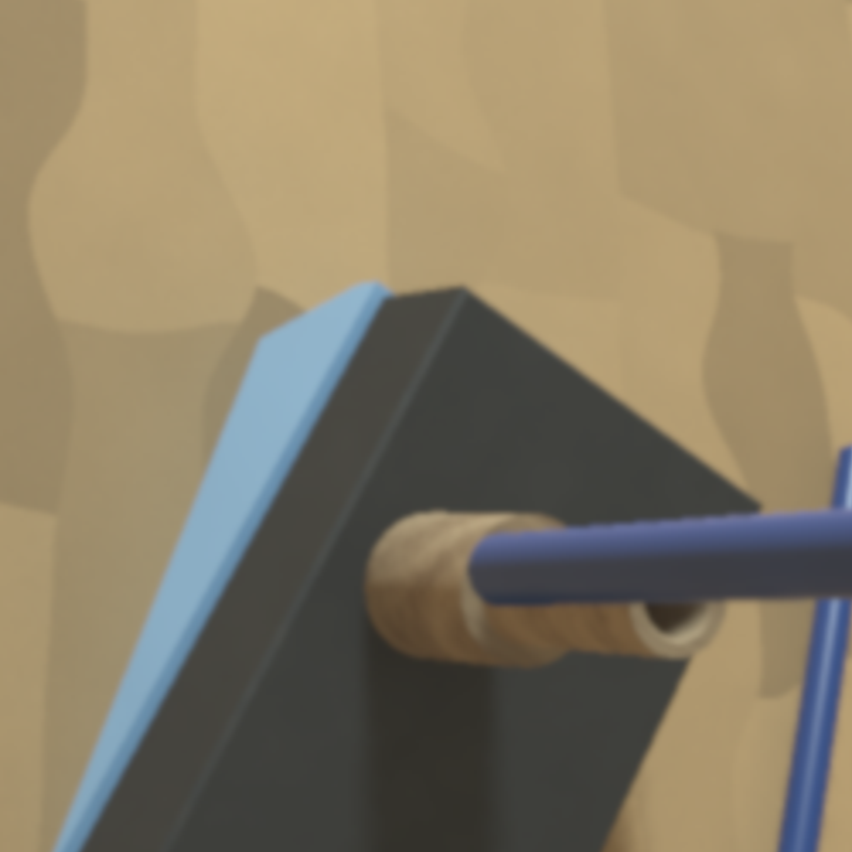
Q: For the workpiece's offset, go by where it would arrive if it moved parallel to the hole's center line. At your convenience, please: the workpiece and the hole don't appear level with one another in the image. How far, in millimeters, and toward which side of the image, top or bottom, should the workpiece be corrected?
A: Toward the bottom, 1.5 mm

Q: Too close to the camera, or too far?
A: Too close.

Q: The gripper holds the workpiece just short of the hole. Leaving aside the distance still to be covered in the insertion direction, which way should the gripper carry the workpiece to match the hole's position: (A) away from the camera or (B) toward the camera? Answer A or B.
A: A

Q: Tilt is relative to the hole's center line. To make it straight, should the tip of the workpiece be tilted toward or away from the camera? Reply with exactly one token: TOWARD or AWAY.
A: TOWARD

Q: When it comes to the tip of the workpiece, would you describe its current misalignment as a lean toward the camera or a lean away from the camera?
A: Away

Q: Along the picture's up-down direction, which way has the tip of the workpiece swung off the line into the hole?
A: Downward

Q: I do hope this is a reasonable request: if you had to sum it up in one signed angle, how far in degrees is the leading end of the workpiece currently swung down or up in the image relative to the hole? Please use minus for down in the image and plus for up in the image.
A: -2°
